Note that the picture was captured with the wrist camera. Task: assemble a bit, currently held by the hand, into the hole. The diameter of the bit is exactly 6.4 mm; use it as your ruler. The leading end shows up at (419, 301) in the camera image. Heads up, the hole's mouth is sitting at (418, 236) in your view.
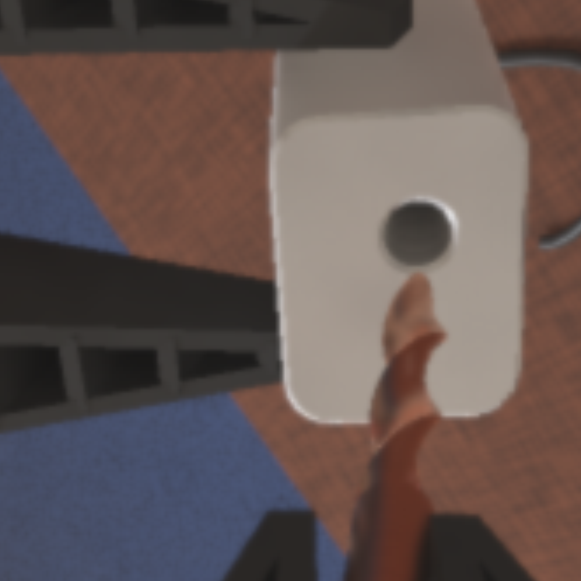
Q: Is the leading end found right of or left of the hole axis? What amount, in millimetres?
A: left, 0.9 mm

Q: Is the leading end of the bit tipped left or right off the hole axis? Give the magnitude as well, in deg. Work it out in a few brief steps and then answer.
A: Leading end at (419, 301)
30 mm back along its center line: (401, 451)
If it were straight, that would be at (442, 453)
The difference has a component of 40.1 px left
At about 12.05 px/mm, that's 40.1 / 12.05 = 3.3 mm
Its rear end leans asin(3.3 / 30) = 6° that way, so its leading end points right
Final answer: right, 6 degrees

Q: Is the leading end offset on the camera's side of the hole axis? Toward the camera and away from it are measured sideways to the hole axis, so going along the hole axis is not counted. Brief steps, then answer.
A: Leading end at (419, 301), hole at (418, 236)
Gap along the axis ≈ 6.4 mm
Pushed straight in, it lands at (415, 275)
Its miss has a component of 37.7 px away from the camera
Scale that way ≈ 9.14 px/mm
Offset = 37.7 / 9.14 = 4.1 mm
Final answer: no
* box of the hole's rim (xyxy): [383, 203, 452, 269]
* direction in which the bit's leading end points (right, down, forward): [0.14, -0.59, 0.79]
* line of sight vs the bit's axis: 24 degrees
